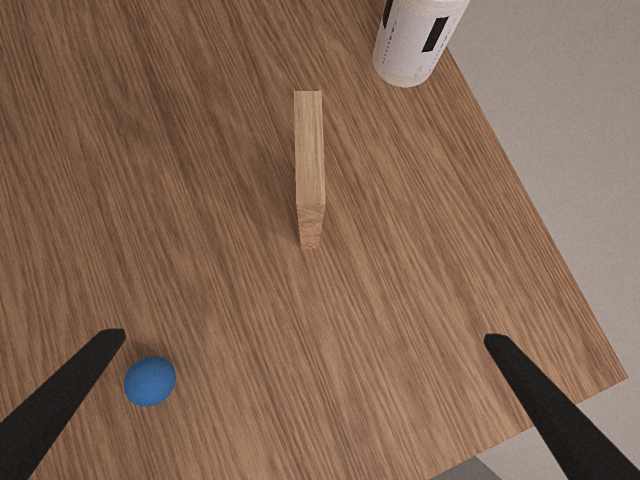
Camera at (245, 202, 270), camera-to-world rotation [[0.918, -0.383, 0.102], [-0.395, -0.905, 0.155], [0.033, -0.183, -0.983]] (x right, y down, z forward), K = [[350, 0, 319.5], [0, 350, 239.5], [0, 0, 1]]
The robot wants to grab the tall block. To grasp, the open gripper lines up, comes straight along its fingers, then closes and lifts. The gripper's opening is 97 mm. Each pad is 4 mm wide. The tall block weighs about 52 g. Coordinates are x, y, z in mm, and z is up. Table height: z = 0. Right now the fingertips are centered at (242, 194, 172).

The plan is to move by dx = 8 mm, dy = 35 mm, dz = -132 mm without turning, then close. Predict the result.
The fingers miss it, and close on air.
